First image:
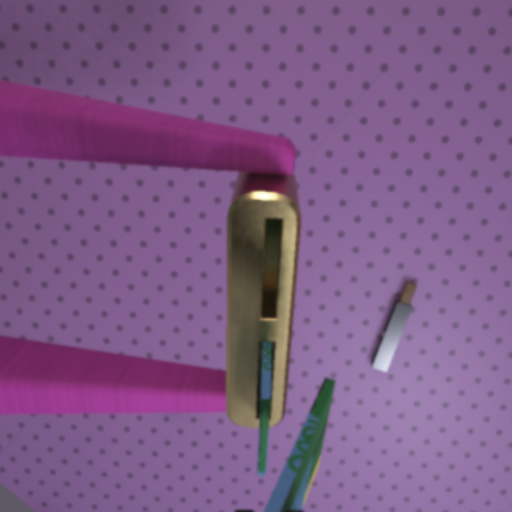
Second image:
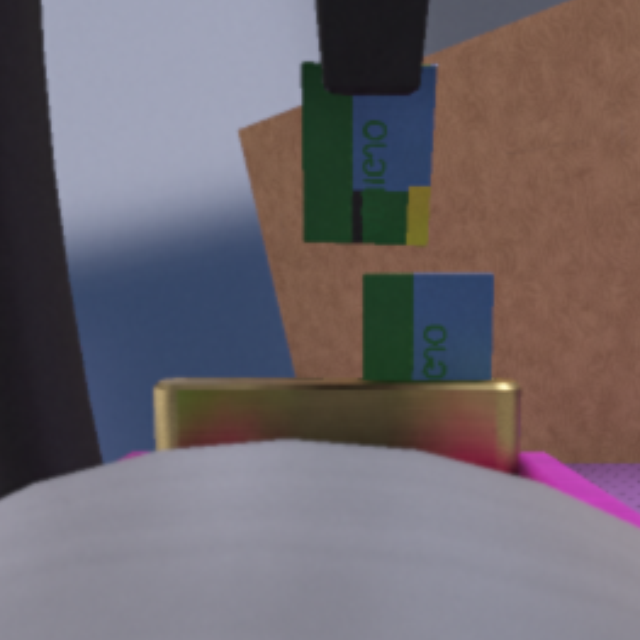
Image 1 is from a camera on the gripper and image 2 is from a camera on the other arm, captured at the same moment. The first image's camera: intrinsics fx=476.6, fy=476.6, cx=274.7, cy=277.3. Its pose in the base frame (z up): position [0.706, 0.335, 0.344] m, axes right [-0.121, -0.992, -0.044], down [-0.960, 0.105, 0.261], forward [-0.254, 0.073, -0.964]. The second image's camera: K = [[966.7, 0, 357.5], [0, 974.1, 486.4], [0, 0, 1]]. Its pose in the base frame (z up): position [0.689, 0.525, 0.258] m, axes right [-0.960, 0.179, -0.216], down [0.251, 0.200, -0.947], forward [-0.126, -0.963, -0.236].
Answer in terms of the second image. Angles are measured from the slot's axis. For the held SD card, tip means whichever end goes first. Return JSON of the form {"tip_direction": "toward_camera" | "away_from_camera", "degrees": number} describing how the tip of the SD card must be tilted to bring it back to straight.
{"tip_direction": "toward_camera", "degrees": 21}
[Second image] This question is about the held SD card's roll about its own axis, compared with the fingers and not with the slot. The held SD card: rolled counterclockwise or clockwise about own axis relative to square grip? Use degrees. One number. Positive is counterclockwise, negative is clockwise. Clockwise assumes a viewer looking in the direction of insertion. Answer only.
-5
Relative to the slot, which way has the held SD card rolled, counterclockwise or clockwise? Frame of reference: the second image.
clockwise
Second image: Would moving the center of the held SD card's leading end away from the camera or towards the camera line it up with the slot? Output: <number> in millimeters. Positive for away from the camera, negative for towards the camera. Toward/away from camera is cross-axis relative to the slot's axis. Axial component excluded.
-10.5
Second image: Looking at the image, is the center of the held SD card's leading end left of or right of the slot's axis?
right
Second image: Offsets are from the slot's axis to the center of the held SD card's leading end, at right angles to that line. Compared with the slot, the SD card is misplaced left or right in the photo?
Right
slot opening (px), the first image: [271, 271]
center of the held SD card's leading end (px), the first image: [322, 423]
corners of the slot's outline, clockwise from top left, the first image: [265, 218], [283, 219], [276, 319], [260, 318]
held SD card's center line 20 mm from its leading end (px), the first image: [288, 505]
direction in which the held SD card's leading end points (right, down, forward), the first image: [0.36, -0.43, 0.83]
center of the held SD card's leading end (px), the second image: [365, 242]
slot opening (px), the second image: [254, 379]
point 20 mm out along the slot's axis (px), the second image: [252, 269]
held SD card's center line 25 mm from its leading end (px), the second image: [368, 106]
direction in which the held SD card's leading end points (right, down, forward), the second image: [-0.02, 0.85, 0.53]
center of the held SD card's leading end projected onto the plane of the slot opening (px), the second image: [365, 374]
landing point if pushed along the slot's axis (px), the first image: [313, 348]
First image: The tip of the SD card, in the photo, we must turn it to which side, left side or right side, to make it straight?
left
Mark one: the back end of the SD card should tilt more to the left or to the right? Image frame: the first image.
right
